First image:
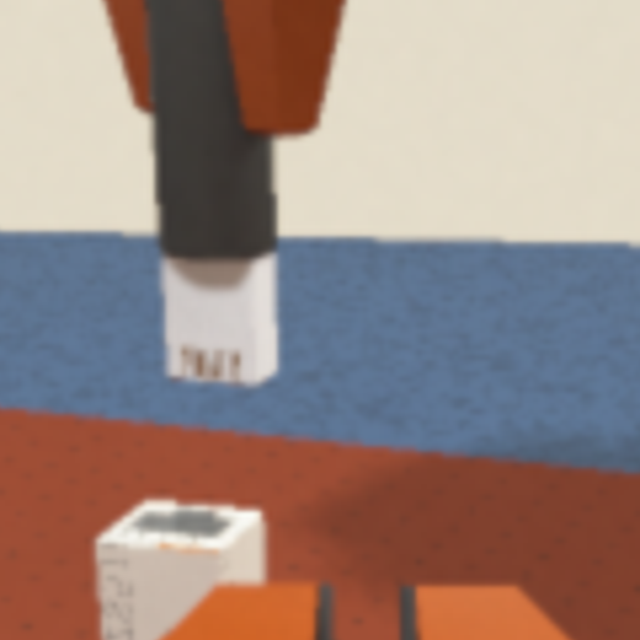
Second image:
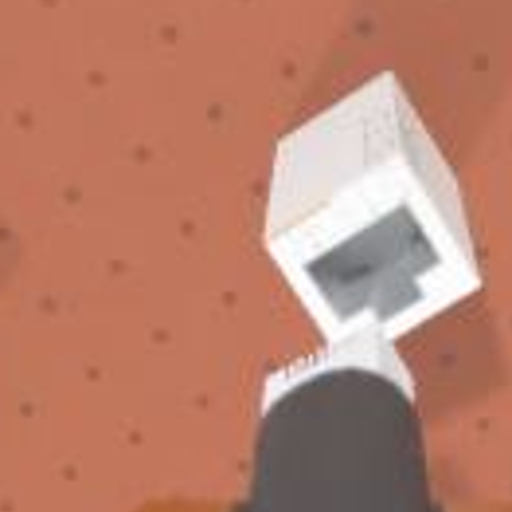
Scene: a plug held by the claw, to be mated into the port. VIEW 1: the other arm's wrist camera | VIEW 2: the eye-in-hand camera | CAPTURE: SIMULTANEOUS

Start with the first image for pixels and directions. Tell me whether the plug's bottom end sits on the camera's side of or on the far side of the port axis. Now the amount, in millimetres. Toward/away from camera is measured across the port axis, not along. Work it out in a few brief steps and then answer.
The first image: tip at (223,375), port at (180,524)
The second image: tip at (339,377), port at (373,264)
Let g be the gap along the axis, d the offset away from the first image's camera, and s the offset to the right in the first image
s ≈ 6.1 mm
In the first image it looks 17.8 mm out along the axis: 0.95 g + 0.32 d = 17.8
In the second image it looks -3.7 mm across the axis (right is positive): 0.78 d - 0.62 s = -3.7
Solving: g = 18.7 mm, d = 0.1 mm
So: 0.1 mm to the far side
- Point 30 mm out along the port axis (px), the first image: (168,284)
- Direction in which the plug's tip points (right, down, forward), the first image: [0.00, 0.92, 0.40]
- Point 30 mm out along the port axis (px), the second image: (378,367)
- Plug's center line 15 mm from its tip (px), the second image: (338,439)
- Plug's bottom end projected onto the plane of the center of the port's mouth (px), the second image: (339,312)
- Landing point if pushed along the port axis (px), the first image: (229,522)
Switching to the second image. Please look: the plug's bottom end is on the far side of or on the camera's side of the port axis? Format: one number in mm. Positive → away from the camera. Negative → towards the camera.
5.0
